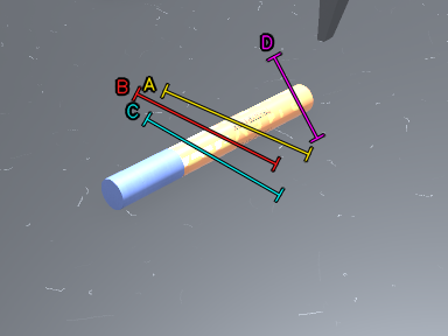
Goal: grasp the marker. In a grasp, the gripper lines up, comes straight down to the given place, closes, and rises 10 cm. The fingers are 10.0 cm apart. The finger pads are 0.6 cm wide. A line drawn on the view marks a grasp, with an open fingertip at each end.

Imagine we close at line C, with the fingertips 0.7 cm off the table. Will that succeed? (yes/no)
yes
